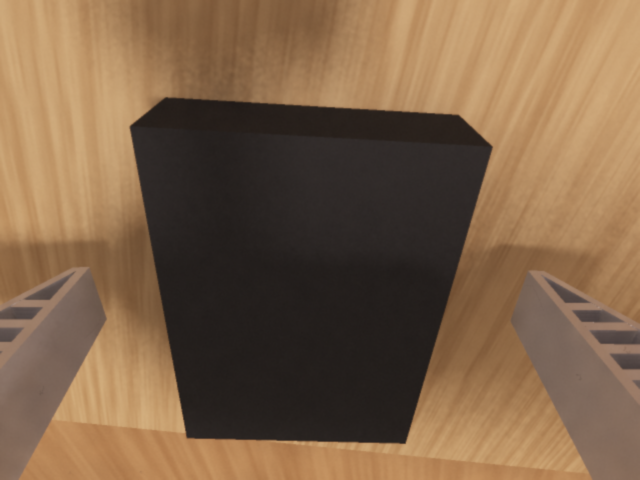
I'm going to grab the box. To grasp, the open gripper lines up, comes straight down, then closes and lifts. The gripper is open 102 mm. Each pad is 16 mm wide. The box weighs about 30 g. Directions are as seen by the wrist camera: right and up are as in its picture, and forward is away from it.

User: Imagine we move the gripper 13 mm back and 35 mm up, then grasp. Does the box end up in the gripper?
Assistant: Yes
